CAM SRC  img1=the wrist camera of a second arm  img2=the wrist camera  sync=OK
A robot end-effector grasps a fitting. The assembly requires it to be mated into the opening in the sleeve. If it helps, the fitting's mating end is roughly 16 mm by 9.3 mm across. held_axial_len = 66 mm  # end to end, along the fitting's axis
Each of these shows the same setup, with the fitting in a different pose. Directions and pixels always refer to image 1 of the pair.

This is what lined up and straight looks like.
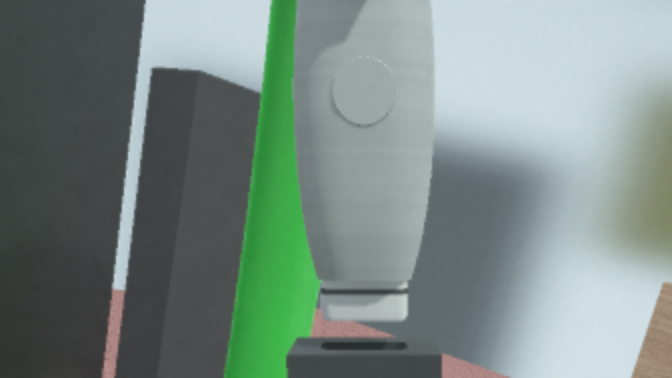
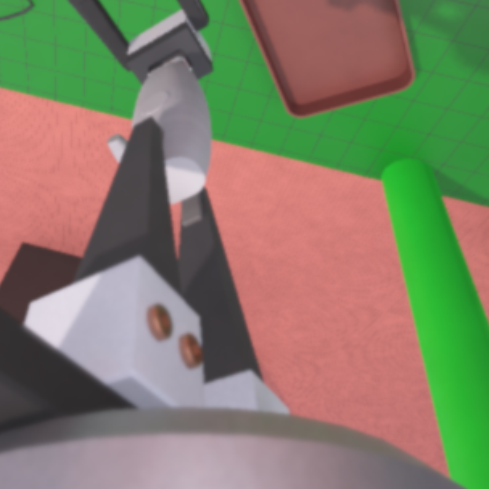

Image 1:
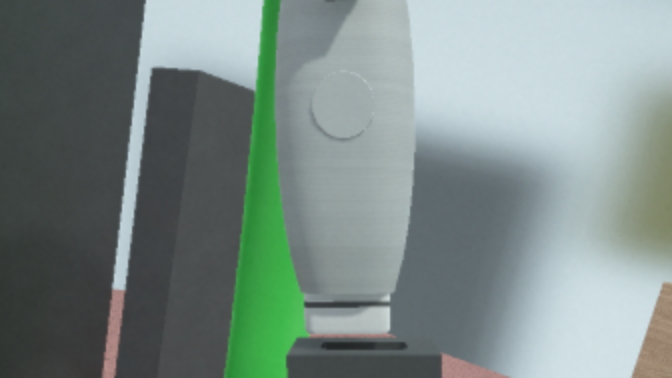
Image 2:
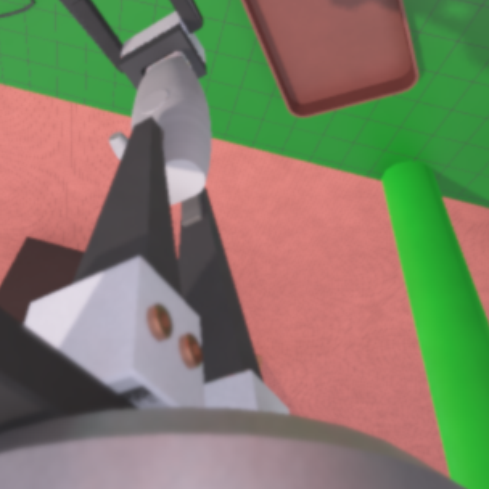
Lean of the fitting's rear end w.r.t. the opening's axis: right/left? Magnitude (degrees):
0°
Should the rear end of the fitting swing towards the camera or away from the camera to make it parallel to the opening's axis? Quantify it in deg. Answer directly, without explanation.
towards, 2°
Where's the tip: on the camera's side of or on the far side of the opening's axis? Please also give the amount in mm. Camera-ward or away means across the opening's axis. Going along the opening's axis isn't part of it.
camera's side, 0.8 mm
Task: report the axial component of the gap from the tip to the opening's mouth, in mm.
2.9 mm

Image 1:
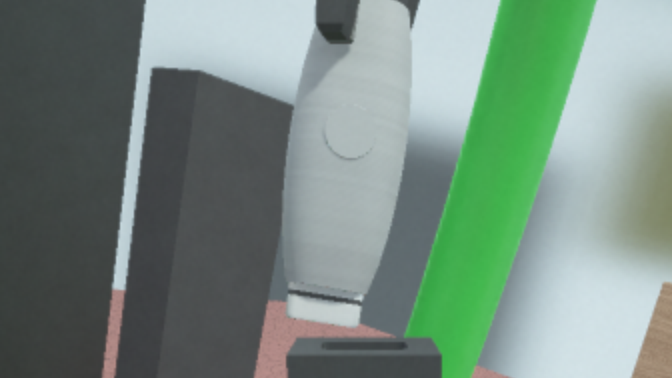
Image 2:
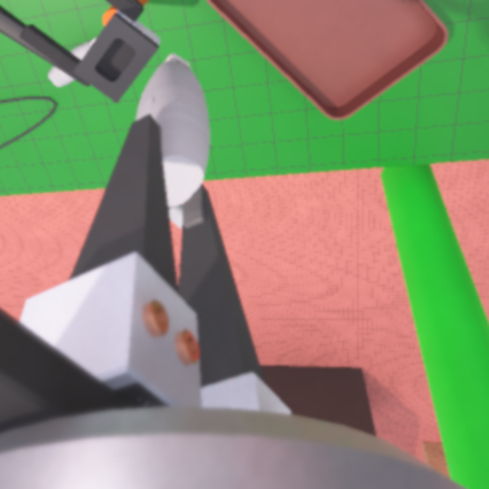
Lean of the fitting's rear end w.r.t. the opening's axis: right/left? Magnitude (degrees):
right, 9°
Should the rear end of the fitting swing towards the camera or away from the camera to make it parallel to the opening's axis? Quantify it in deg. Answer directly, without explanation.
towards, 8°
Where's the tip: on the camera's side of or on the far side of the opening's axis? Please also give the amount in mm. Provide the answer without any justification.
far side, 20.2 mm
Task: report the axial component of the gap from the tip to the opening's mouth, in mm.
1.8 mm
